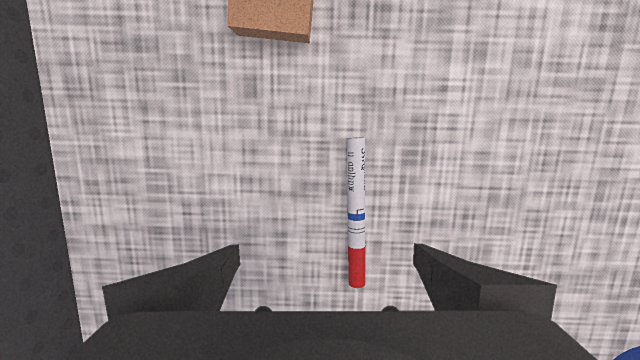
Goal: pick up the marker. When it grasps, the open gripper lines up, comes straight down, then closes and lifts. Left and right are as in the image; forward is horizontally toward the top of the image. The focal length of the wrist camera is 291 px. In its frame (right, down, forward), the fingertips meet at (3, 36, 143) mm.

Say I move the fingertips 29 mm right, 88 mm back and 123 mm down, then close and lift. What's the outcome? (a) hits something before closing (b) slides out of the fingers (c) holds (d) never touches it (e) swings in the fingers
c
